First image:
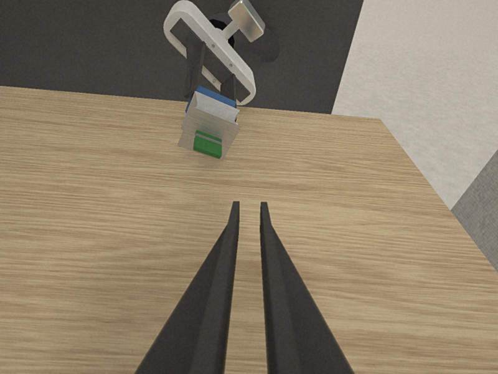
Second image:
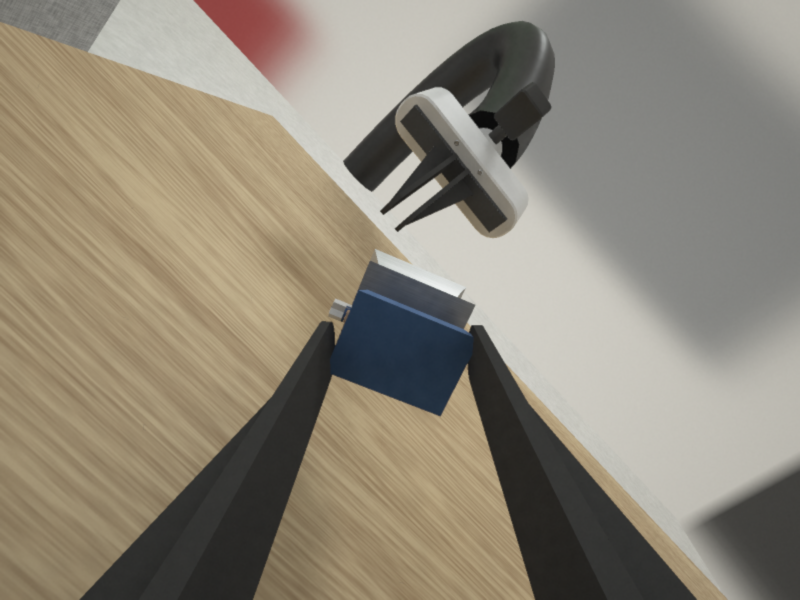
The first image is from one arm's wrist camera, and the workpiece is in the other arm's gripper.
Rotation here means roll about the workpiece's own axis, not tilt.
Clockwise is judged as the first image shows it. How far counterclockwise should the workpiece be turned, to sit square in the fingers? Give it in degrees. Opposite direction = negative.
-22
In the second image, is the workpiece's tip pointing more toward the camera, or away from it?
Away
